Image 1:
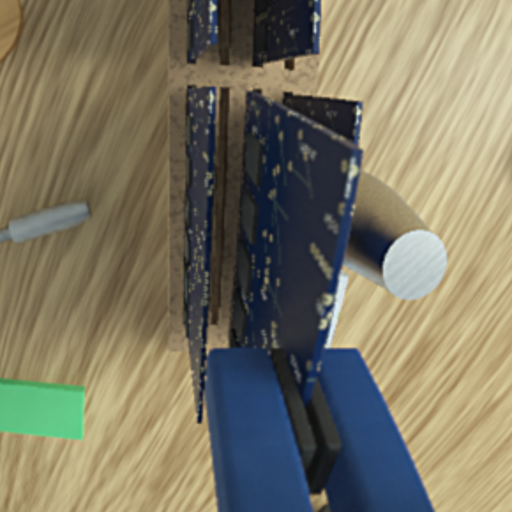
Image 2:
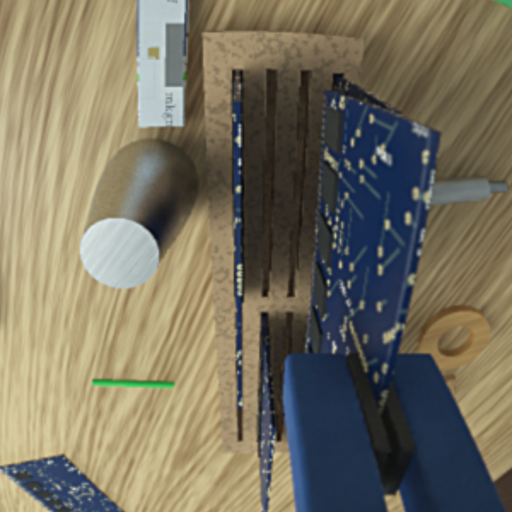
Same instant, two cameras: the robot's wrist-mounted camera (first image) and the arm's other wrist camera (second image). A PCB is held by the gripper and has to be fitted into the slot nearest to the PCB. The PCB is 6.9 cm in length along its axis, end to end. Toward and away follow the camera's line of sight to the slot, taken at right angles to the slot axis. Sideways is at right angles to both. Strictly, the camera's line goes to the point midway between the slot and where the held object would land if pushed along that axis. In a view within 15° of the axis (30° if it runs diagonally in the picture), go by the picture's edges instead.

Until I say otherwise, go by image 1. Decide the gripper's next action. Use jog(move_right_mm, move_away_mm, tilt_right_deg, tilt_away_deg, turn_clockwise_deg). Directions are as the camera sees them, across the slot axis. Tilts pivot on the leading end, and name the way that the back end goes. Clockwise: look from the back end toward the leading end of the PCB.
jog(0.2, 0.1, 2, -5, 0)
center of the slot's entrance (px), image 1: (220, 213)
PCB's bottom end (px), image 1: (238, 252)
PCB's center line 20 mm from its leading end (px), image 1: (250, 286)
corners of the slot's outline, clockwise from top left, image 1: (219, 89), (228, 89), (218, 322), (210, 322)
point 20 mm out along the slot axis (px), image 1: (227, 229)
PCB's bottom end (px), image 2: (316, 249)
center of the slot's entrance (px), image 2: (298, 195)
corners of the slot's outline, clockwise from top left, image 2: (300, 73), (310, 73), (295, 295), (287, 295)
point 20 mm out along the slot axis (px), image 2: (305, 217)
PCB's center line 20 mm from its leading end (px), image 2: (328, 281)
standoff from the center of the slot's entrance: 42.6 mm
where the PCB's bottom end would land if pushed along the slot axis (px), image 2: (299, 195)
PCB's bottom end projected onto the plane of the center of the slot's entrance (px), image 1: (219, 213)
